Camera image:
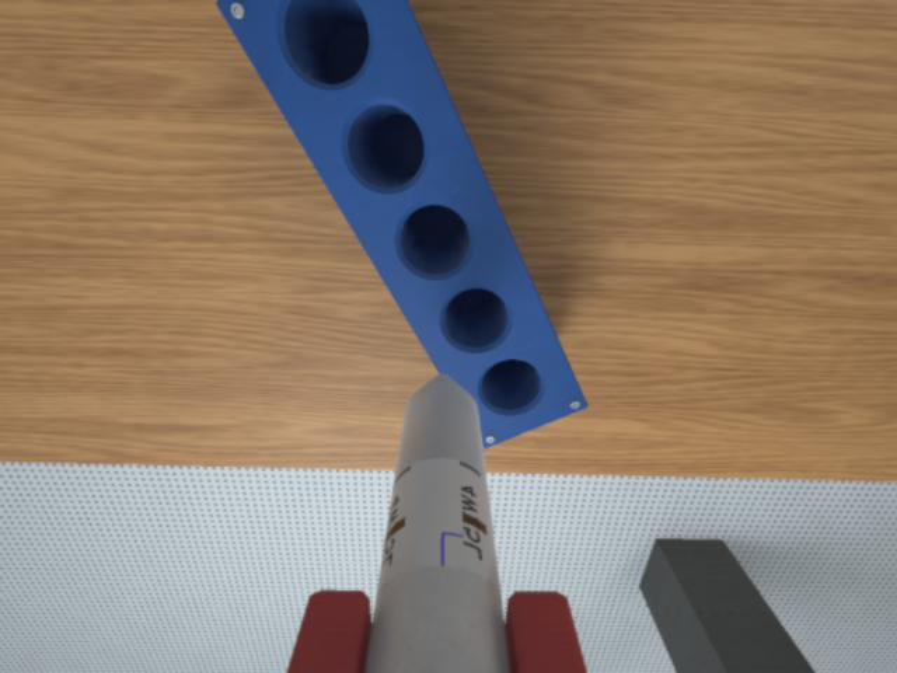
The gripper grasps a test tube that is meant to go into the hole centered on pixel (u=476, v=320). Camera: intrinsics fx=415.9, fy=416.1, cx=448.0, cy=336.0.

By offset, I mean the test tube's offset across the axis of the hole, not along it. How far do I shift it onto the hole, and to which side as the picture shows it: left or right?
16.2 mm to the right
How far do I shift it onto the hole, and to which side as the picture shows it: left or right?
16.2 mm to the right
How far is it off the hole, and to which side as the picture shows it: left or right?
16.2 mm to the left
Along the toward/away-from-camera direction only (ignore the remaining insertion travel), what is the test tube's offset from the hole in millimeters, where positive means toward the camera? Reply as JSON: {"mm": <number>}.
{"mm": -17.6}
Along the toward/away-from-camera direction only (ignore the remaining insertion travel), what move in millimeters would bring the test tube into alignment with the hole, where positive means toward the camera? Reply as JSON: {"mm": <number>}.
{"mm": 17.6}
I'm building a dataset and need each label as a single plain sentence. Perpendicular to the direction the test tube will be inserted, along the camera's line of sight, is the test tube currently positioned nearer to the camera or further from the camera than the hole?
It is positioned further from the camera.
